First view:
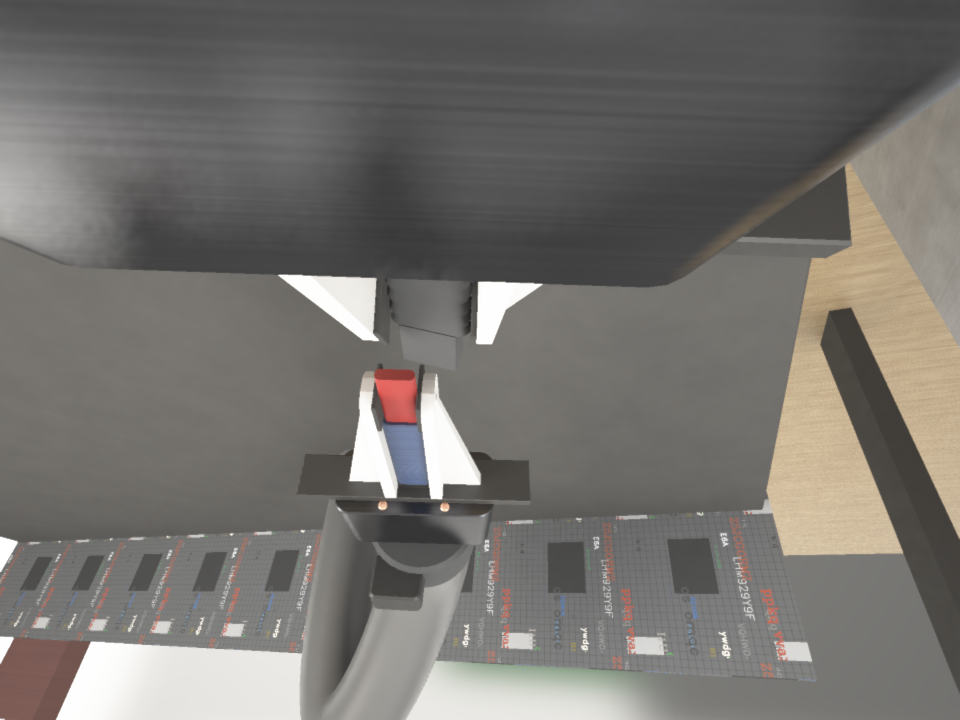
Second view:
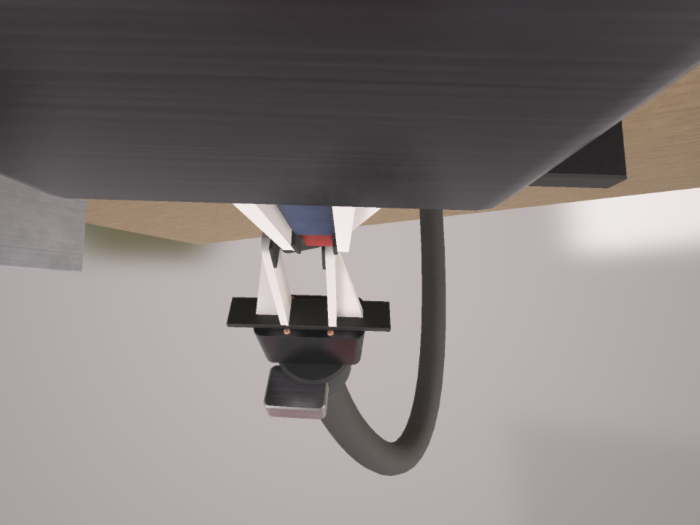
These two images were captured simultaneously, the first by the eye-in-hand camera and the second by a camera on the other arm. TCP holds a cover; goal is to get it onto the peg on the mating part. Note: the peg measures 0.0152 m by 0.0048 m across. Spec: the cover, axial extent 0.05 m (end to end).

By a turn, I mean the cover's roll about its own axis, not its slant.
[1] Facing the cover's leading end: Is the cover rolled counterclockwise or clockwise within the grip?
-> counterclockwise
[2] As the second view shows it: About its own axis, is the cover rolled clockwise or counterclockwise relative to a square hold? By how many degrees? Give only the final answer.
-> counterclockwise, 13°
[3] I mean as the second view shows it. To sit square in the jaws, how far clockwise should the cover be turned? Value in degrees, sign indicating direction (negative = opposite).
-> 13
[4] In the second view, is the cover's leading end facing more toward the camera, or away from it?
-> toward
